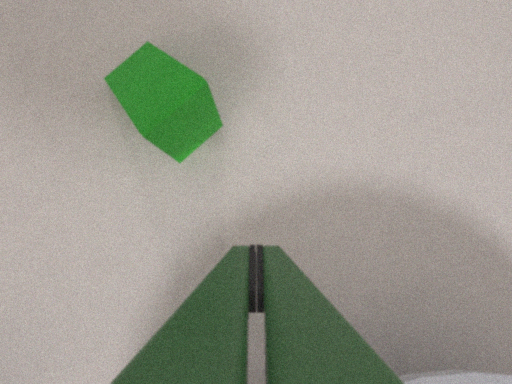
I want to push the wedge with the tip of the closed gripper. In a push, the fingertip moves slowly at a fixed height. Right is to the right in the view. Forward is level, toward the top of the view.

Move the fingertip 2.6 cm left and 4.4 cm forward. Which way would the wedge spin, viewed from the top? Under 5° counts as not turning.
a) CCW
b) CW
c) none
c

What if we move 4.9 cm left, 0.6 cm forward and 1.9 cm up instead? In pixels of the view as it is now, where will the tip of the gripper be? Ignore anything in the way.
(54, 238)
